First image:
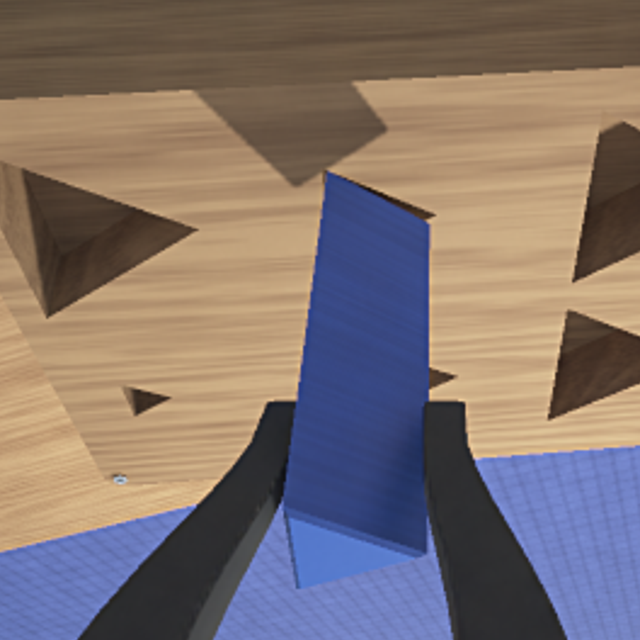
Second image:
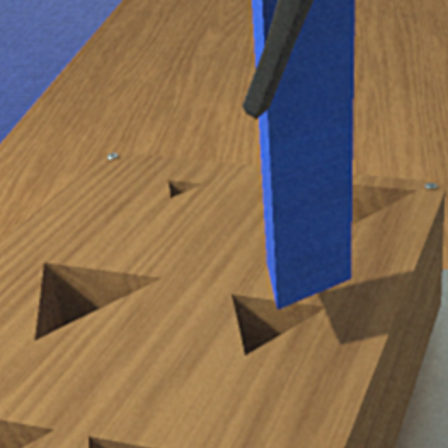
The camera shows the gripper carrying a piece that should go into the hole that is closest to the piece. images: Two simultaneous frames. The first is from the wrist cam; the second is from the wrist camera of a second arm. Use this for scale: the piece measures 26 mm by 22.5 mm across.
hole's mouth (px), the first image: (364, 219)
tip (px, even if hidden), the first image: (363, 218)
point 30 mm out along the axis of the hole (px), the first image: (370, 306)
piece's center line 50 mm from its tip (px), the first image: (349, 383)
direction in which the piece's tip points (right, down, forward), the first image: [0.00, -0.78, 0.63]
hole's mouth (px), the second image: (268, 318)
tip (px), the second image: (298, 286)
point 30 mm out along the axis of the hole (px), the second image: (255, 228)
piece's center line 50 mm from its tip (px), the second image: (293, 106)
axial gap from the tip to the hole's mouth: 12.9 mm
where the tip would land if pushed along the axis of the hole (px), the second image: (302, 322)
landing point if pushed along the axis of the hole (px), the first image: (361, 182)
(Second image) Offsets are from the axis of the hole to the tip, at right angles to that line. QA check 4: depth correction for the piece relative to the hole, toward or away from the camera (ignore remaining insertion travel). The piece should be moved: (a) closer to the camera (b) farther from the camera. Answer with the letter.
b
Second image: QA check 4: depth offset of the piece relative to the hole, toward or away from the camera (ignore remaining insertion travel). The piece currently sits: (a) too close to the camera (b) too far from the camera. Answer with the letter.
a
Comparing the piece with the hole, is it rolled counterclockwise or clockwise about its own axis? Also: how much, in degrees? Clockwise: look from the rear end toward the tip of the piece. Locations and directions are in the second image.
clockwise, 3°
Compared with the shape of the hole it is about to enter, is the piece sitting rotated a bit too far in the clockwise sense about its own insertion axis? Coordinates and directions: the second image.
Yes
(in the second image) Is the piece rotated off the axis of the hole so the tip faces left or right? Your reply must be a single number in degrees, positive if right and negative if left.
-4
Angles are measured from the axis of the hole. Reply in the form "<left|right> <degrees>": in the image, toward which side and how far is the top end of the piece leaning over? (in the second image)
right 4
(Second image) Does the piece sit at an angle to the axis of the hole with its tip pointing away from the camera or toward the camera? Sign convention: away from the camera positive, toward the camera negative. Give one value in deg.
-4
